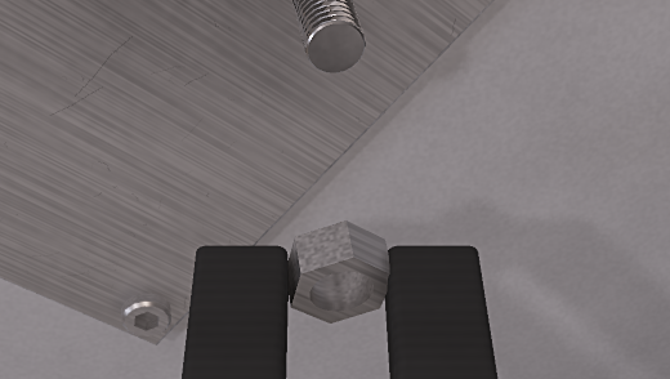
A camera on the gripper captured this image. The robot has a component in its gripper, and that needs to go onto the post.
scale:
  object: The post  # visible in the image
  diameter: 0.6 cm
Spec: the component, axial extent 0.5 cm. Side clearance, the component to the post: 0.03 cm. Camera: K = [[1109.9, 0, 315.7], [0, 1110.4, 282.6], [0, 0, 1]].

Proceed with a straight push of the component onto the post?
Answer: No. Swing the component's rear end 2.2° to the right and 8.1° toward the viewer, pivoting on its leading end. Shift the component 5.3 mm to the right and 20.1 mm toward the viewer. Then slide it straight on.
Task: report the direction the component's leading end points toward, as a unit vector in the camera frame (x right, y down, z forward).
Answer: [-0.14, -0.79, 0.60]
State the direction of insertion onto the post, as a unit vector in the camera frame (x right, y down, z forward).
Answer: [-0.14, -0.69, 0.71]
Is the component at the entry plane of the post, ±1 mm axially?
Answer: No
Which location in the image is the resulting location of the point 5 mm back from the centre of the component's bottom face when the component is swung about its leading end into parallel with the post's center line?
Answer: [342, 286]
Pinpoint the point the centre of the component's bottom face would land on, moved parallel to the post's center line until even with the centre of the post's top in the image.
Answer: [325, 214]
